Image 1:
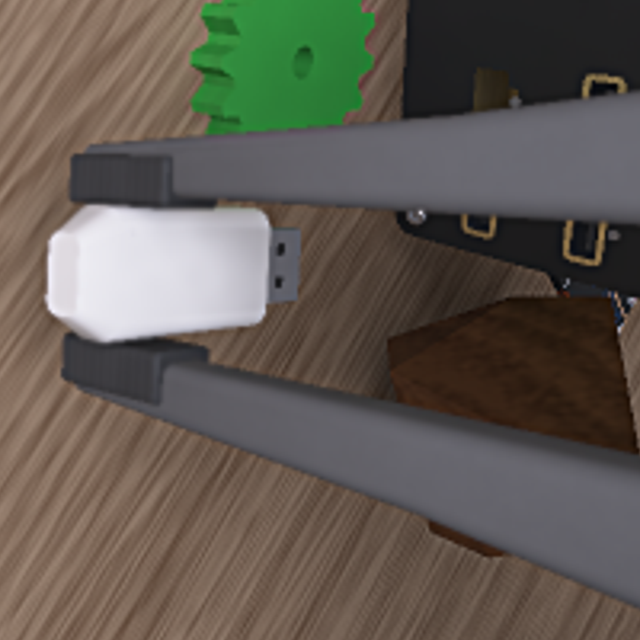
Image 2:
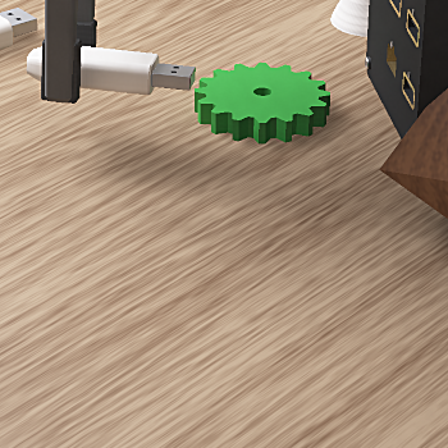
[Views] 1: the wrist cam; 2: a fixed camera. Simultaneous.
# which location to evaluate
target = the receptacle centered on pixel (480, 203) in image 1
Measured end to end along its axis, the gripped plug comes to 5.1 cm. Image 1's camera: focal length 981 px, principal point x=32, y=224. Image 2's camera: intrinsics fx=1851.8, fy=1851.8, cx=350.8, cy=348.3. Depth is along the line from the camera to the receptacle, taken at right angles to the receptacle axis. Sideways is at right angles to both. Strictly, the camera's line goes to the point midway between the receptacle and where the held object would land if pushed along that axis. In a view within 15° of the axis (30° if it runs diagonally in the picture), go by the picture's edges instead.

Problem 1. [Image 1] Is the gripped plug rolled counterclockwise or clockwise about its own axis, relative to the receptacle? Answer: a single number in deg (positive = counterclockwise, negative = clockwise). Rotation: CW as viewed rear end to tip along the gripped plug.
10.0
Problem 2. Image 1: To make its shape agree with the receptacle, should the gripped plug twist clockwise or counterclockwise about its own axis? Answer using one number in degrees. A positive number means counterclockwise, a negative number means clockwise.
-10.0
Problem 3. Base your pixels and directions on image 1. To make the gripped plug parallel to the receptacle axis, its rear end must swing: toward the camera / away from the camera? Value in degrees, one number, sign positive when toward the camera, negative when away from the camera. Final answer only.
-11.9
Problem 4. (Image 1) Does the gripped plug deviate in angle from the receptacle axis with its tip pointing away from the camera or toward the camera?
Away
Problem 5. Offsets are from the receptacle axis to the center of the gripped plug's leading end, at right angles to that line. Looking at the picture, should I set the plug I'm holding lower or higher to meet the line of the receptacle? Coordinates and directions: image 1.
lower
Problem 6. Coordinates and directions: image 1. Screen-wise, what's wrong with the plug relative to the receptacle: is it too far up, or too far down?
It's too far up on the screen.
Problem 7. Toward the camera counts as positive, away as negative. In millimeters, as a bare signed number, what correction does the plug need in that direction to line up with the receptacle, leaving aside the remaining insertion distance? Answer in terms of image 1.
-8.7
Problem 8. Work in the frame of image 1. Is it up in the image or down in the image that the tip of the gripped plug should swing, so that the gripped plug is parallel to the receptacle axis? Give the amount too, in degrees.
12.4 degrees up
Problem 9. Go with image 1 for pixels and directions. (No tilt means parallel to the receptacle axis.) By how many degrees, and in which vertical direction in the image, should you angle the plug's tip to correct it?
12.4° up
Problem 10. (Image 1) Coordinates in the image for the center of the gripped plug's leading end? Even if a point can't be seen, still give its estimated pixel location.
x=288, y=263
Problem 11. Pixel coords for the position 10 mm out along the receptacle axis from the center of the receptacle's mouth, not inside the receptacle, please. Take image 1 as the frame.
x=454, y=216
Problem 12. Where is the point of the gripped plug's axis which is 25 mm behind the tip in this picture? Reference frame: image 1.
x=190, y=268
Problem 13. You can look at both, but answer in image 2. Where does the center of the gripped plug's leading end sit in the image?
x=192, y=78
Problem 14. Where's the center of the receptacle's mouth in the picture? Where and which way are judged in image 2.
x=408, y=90
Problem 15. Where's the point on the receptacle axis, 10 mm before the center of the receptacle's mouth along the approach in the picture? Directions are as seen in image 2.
x=377, y=92
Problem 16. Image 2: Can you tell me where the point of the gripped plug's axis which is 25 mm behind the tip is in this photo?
x=113, y=70
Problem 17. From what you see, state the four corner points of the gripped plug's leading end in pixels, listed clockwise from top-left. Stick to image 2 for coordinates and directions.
x=195, y=66, x=195, y=80, x=189, y=90, x=190, y=76
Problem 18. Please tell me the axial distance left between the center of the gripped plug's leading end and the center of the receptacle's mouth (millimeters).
67.2
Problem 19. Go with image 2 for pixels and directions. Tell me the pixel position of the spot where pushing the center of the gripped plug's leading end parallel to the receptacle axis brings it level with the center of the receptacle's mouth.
x=402, y=66
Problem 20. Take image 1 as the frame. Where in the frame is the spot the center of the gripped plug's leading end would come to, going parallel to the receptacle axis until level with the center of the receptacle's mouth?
x=502, y=164
